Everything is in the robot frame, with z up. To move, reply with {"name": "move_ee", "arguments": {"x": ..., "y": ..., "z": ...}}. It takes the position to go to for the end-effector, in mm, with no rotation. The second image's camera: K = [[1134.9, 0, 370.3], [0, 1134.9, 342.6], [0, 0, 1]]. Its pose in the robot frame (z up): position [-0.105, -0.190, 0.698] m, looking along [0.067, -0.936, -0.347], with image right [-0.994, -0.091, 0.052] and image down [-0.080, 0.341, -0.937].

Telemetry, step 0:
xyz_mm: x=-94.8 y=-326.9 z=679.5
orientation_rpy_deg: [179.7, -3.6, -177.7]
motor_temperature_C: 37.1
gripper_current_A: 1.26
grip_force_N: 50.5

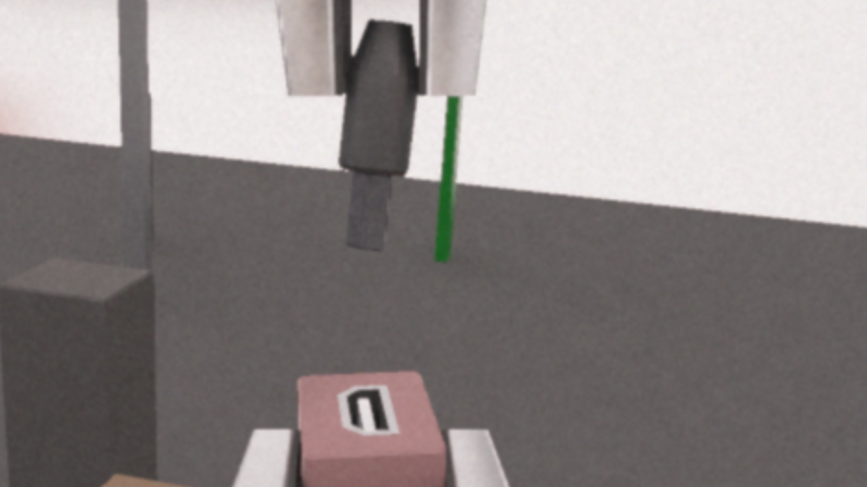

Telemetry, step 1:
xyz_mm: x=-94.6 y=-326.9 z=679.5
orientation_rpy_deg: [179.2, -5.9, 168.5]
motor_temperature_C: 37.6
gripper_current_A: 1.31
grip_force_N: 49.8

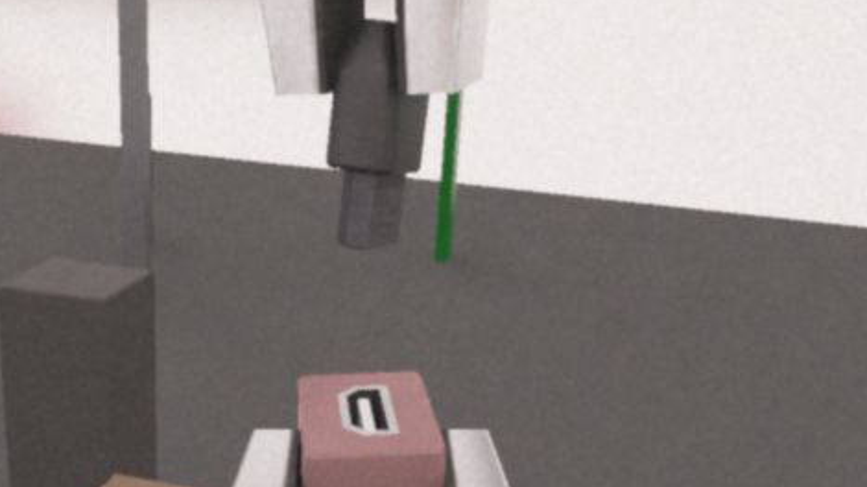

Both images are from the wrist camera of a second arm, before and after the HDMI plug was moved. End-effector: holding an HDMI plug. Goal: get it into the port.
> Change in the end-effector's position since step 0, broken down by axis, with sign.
x=0.2 y=0.0 z=0.0

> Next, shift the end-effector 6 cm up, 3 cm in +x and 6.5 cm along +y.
{"name": "move_ee", "arguments": {"x": -64.6, "y": -261.9, "z": 739.5}}
